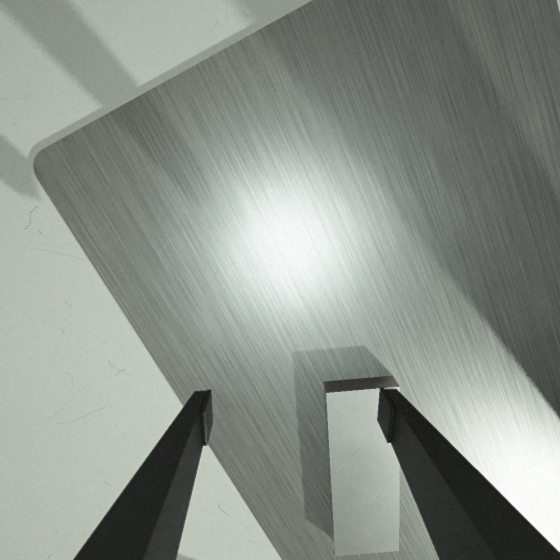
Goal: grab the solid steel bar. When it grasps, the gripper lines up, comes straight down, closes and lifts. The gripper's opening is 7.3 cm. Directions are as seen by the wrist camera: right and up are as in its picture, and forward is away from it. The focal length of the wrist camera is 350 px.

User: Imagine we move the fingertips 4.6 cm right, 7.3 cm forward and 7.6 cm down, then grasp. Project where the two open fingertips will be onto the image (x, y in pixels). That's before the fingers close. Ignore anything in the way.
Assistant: (305, 483) and (417, 481)

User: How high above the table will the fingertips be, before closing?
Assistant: 0.2 cm

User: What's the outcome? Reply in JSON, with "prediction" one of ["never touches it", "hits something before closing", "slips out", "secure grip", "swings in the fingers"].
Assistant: {"prediction": "secure grip"}
